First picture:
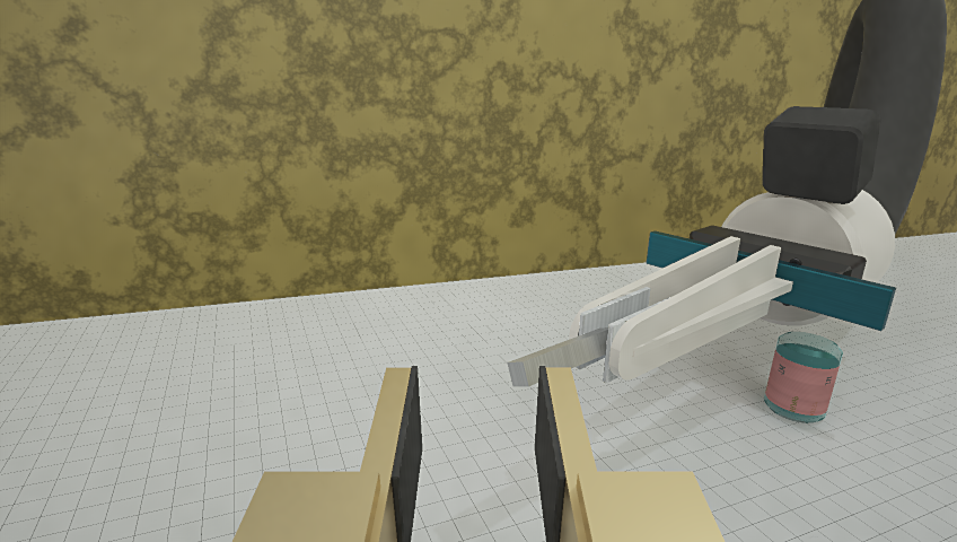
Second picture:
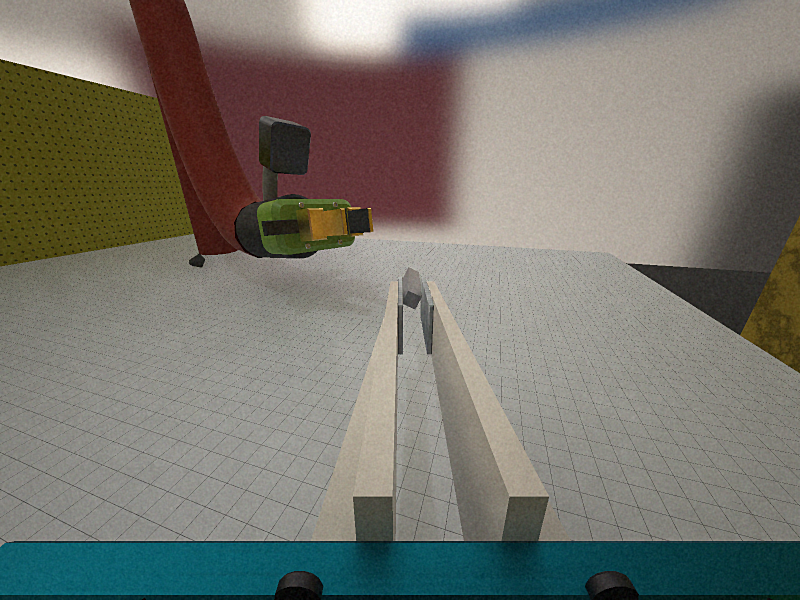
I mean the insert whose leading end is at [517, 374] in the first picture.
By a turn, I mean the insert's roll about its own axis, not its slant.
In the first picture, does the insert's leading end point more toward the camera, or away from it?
Toward
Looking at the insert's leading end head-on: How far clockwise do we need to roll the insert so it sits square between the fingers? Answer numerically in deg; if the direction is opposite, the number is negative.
+25.2
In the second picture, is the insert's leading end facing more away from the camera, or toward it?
Away
